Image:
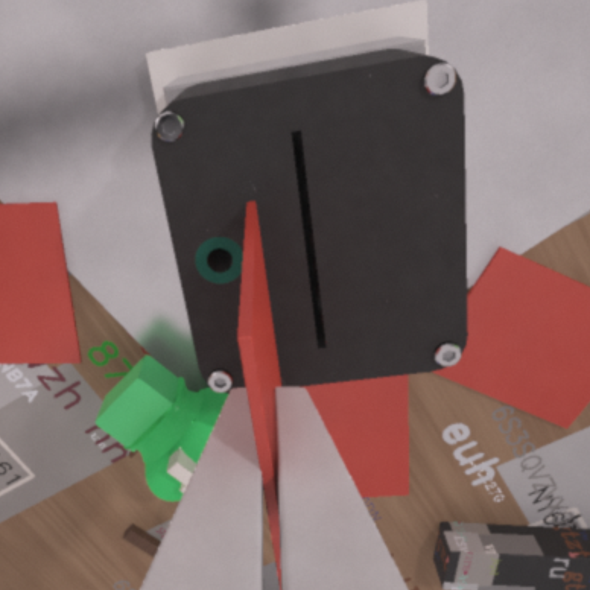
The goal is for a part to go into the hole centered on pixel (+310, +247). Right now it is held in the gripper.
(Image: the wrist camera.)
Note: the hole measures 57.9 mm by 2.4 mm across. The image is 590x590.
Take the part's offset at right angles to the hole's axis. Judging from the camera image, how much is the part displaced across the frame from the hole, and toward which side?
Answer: 12.7 mm toward the left

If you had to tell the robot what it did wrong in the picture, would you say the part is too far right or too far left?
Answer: I'd say it's too far left.

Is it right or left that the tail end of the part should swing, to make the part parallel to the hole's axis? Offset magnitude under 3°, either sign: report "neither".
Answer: neither

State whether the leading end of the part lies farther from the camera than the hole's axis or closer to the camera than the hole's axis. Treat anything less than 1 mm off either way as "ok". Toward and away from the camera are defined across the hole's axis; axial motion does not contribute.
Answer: Farther

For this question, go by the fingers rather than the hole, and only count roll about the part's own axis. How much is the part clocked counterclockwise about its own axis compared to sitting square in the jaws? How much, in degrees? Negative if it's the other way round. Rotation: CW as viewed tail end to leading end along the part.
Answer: 6.3

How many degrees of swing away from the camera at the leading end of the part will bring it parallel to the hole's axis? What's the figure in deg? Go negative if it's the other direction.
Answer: 0.6

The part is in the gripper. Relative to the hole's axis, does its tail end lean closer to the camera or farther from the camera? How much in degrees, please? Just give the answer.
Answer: 0.6° farther

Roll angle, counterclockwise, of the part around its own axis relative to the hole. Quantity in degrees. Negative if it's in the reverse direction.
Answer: -0.7

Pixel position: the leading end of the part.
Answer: (266, 307)

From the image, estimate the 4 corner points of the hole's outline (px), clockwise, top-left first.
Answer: (291, 132), (301, 130), (326, 347), (317, 348)

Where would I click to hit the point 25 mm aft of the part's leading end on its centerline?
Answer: (267, 354)

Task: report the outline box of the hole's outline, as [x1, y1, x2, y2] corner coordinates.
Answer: [291, 130, 326, 348]

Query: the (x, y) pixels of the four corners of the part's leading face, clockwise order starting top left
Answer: (247, 203), (255, 202), (283, 397), (275, 397)

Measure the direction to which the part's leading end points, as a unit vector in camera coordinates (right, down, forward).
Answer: [0.07, -0.43, 0.90]

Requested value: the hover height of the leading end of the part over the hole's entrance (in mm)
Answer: 0.5

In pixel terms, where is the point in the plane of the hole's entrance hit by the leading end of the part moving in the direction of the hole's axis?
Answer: (266, 306)
